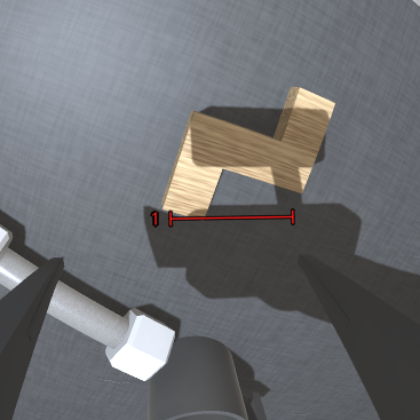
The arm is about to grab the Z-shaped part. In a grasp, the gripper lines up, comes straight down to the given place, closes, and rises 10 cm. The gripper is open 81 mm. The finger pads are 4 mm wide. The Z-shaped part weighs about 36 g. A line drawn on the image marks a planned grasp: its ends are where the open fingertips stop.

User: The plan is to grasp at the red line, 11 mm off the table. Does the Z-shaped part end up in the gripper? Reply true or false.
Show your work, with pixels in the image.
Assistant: Open fingertips: (170, 218) and (292, 216)
Way in: clear.
The fingers overlap it by 4 mm from their tips.
They only catch its edge, so the first finger pushes it aside.
Answer: false
